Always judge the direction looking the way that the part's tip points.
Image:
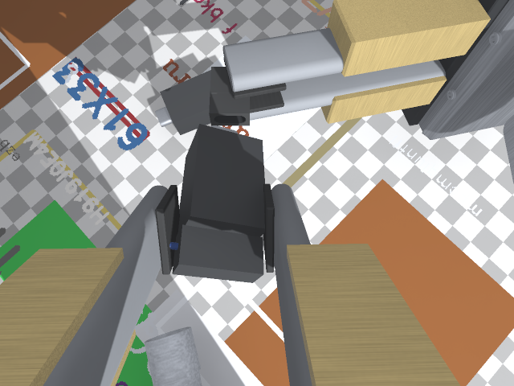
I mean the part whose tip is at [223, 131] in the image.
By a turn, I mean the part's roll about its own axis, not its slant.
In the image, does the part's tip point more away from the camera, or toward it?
away
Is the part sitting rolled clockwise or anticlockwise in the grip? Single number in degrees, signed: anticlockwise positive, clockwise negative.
-22
